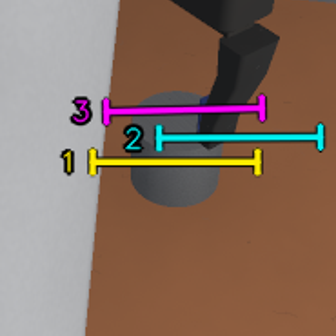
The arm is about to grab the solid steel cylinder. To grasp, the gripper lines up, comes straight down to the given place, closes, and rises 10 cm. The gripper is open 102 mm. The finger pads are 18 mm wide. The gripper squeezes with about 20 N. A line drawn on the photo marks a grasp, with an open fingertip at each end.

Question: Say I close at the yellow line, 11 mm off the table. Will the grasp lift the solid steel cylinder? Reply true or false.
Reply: true
